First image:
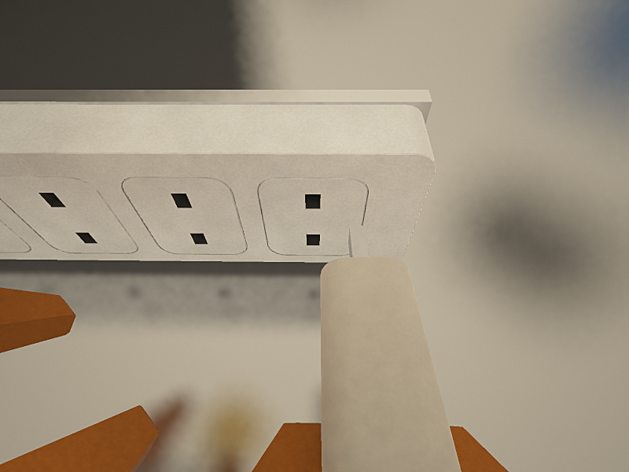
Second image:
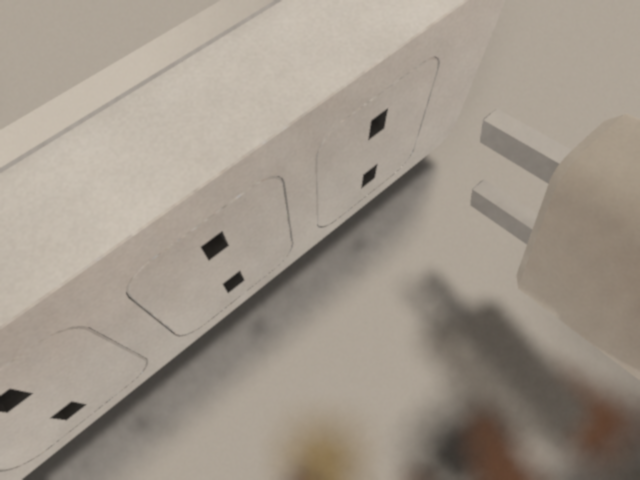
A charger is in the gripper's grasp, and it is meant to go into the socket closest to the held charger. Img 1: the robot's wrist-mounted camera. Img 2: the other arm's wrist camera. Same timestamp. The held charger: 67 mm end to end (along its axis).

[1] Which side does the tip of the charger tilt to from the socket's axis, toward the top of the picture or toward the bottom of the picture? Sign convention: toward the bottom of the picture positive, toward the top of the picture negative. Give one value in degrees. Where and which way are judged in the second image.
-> 7
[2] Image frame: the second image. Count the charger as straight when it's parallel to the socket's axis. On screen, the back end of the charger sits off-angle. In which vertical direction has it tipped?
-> Up
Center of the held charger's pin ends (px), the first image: (353, 260)
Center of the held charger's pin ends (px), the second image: (480, 161)
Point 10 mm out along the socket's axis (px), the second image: (402, 180)
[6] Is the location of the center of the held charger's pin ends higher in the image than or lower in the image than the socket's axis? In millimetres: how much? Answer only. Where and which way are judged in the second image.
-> Higher, 14.4 mm
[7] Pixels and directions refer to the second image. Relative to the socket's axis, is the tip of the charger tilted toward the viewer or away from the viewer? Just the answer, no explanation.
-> Away
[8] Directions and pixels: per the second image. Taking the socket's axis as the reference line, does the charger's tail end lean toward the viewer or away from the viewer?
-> Toward
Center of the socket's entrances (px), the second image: (373, 152)
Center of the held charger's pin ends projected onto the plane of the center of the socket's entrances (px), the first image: (350, 210)
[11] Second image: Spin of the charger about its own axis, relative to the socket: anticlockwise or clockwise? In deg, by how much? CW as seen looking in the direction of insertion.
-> Anticlockwise, 1°
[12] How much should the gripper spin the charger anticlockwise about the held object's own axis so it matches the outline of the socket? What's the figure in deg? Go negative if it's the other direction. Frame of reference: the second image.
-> -1
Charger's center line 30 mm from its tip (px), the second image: (608, 241)
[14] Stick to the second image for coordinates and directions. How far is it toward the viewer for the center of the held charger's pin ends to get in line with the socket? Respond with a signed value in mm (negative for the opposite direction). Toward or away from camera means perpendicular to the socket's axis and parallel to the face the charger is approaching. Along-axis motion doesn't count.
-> 0.7
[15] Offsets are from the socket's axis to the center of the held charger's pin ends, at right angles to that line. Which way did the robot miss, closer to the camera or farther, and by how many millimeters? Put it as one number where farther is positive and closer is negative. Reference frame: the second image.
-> +0.7 mm
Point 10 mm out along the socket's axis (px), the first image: (312, 245)
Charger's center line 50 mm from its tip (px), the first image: (372, 438)
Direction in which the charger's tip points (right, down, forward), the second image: [-0.64, -0.58, 0.50]
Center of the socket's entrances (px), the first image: (313, 222)
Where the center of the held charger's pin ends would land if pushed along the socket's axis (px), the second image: (415, 105)
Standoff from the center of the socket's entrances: 19.8 mm
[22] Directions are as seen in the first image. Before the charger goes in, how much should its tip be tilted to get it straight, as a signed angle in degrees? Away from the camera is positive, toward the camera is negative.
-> -13°
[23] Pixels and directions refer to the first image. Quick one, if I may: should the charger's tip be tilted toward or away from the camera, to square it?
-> Toward
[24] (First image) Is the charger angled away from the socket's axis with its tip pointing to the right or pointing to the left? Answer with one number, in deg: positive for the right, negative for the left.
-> -1
